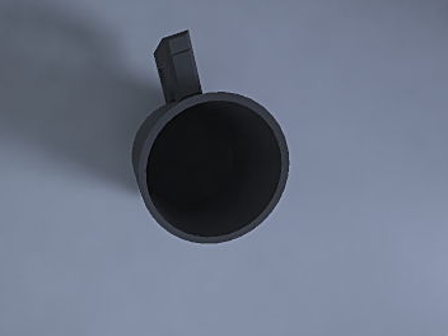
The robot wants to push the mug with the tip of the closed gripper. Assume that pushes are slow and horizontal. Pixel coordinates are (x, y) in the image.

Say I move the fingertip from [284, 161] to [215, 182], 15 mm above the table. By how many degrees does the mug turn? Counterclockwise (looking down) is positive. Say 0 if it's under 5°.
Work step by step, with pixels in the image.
In the image, it goes mostly left.
The center of mass is at [192, 151]. Projected to the push's height, it's at [186, 148].
The push's line passes below the center of mass.
Pushing left, below the center of mass, turns it clockwise.
Answer: -18
